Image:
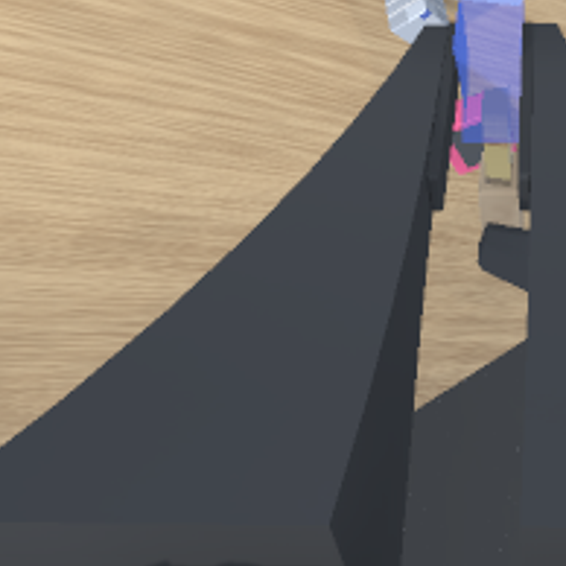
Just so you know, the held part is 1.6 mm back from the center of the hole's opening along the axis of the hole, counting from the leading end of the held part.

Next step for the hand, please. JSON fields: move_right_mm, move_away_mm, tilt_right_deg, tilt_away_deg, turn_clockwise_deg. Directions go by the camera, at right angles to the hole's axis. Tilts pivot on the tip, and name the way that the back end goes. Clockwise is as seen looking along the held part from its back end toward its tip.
{"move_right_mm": 0.0, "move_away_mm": 0.1, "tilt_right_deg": 0, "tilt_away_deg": -1, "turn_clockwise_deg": 0}
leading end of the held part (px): [499, 165]
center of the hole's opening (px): [499, 170]
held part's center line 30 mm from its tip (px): [490, 37]
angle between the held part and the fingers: 89°
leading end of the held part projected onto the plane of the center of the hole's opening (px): [499, 171]
